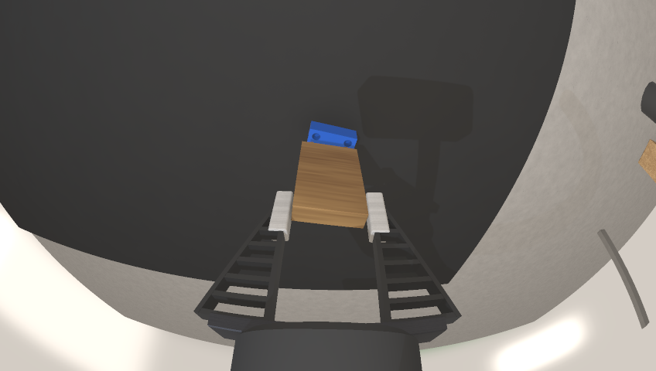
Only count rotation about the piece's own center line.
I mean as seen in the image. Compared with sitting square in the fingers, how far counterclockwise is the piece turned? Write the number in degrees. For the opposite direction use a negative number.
-10

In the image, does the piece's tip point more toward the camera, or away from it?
away

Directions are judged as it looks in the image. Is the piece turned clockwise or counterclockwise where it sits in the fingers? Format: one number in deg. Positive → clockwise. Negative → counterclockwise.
10

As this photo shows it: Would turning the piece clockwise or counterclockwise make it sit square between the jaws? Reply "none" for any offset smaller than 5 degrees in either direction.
counterclockwise
